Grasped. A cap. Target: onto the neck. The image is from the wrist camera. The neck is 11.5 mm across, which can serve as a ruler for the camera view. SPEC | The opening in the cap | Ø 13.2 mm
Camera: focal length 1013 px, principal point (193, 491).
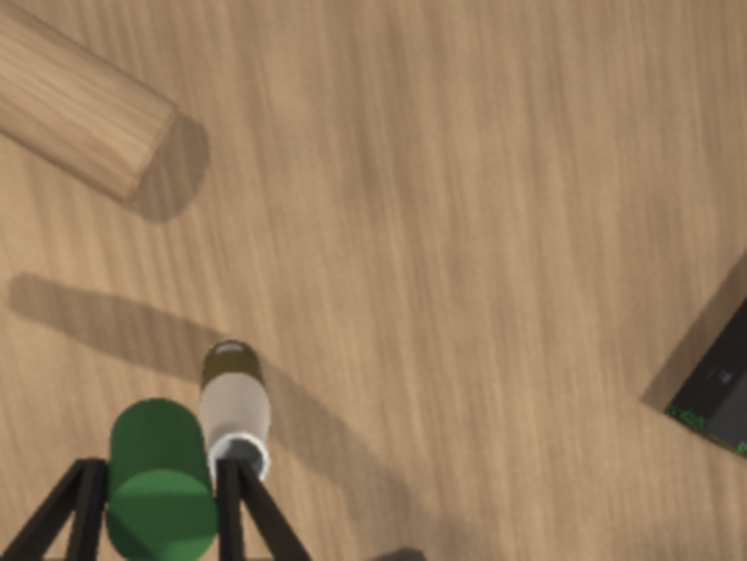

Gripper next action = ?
Swing the cap's rear end 5° left and 8° up in the image, pivoting on its leading end. Shift the cap 14.1 mm right and 7.2 mm down in the image. Then slide it straight on.
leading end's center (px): (157, 442)
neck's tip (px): (238, 462)
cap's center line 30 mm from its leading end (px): (161, 518)
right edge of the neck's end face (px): (269, 462)
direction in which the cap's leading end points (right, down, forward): [-0.06, -0.41, 0.91]
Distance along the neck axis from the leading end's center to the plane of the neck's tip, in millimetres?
Can't tell exactly when looking along the axis: about 8 to 27 mm. A look from the side would settle it.
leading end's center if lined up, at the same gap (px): (239, 483)
